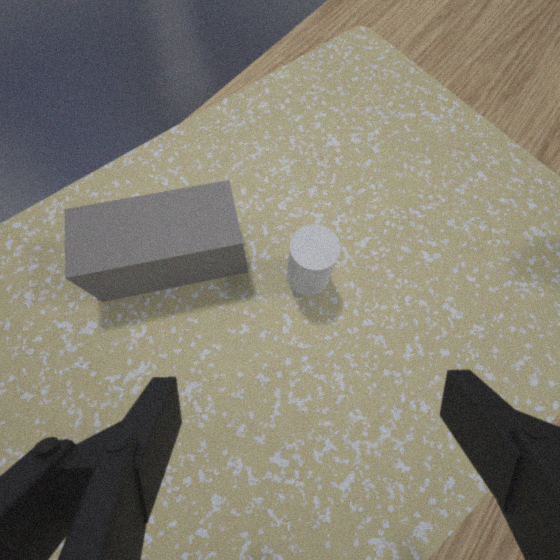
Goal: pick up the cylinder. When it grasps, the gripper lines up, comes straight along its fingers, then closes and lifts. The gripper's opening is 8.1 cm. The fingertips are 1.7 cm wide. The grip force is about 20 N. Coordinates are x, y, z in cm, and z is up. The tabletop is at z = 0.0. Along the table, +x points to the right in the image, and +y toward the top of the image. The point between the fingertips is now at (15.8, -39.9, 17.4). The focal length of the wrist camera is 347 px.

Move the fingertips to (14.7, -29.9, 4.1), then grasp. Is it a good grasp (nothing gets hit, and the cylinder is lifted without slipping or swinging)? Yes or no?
No
